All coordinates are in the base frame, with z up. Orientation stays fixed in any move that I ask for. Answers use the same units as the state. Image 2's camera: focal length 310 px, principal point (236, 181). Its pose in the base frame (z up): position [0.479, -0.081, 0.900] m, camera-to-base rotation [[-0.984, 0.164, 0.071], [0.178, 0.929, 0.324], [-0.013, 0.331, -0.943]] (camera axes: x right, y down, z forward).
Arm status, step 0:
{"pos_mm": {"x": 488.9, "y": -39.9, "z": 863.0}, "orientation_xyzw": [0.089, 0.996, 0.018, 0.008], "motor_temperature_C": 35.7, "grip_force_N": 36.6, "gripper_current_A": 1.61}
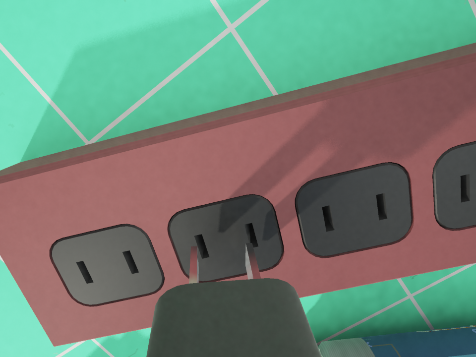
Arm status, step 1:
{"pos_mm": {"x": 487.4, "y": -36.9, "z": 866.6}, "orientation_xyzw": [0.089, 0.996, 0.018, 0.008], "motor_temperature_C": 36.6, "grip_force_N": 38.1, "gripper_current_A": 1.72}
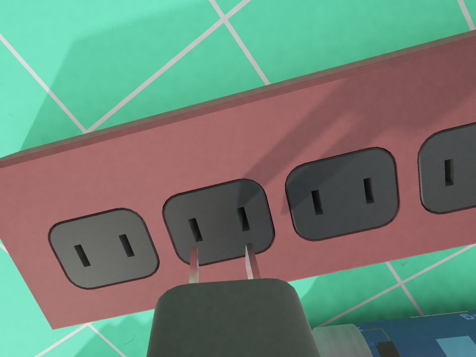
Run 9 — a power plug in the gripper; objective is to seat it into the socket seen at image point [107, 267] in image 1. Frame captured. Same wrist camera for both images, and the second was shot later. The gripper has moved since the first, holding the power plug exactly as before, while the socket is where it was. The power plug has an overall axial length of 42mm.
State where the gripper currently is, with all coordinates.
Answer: {"x": 487.4, "y": -36.9, "z": 866.6}

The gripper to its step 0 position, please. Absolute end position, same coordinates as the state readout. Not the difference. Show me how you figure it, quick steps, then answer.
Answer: Now at {"x": 487.4, "y": -36.9, "z": 866.6}
Move by {"x": 1.5, "y": -3.0, "z": -3.6}
x: 487.4 + 1.5 = 488.9
y: -36.9 - 3.0 = -39.9
z: 866.6 - 3.6 = 863.0
Final answer: {"x": 488.9, "y": -39.9, "z": 863.0}
